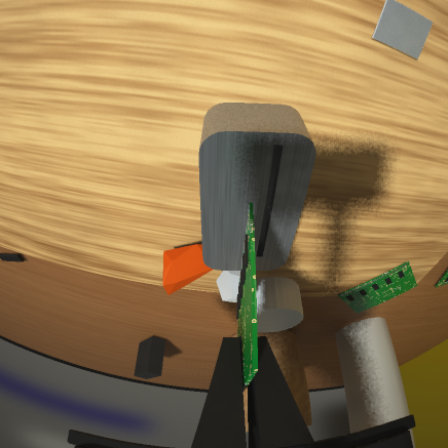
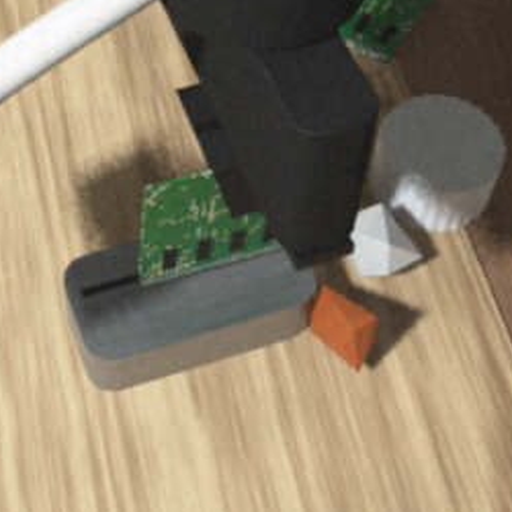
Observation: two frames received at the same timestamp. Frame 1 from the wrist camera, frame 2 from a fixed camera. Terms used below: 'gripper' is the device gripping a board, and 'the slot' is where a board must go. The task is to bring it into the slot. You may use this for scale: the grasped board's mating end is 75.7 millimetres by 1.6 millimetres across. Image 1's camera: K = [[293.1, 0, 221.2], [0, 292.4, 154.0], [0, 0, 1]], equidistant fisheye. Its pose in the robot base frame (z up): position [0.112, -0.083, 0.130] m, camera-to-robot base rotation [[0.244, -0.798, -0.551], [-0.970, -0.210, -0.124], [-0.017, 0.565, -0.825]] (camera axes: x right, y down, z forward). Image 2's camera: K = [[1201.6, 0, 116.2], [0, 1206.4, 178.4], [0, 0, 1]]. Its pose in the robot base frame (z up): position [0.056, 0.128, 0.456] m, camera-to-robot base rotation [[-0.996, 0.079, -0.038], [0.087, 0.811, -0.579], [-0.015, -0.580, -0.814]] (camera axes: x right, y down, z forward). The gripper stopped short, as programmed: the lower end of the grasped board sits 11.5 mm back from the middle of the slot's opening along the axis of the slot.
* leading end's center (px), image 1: (244, 253)
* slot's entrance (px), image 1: (267, 211)
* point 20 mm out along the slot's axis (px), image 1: (272, 242)
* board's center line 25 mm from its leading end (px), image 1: (244, 296)
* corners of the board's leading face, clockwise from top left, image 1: (248, 204), (252, 205), (241, 286), (238, 286)
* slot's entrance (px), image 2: (171, 267)
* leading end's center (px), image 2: (227, 261)
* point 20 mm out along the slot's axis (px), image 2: (172, 241)
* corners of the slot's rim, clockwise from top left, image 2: (80, 289), (257, 238), (260, 246), (83, 297)
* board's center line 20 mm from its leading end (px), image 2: (232, 234)
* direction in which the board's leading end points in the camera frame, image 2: [-0.02, 0.57, 0.82]
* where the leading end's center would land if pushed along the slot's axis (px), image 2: (225, 275)
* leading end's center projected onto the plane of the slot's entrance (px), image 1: (243, 236)

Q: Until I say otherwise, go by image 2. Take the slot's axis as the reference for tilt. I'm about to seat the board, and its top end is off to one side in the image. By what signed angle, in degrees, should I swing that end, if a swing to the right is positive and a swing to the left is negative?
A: -2°

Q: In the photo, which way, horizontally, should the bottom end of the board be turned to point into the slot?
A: Right

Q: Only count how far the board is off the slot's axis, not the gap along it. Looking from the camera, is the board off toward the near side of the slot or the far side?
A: Near side

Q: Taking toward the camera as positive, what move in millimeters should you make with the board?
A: -2 mm

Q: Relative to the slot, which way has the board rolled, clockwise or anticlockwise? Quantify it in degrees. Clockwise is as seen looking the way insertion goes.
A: 0°

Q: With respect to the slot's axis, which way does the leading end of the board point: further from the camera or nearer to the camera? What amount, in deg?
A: 1° further

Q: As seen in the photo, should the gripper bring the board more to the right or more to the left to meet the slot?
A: It should bring it more to the left.

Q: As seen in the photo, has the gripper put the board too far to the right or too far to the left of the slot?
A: It has put it too far to the right.

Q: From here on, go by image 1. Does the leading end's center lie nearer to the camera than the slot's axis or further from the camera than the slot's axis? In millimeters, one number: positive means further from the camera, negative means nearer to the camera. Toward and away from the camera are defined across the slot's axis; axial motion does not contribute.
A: 18

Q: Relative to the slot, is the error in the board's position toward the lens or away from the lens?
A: Away from the lens

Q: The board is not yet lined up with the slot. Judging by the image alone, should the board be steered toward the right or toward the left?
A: Toward the right

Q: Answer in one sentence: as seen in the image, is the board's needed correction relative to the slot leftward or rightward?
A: Its needed correction is rightward.
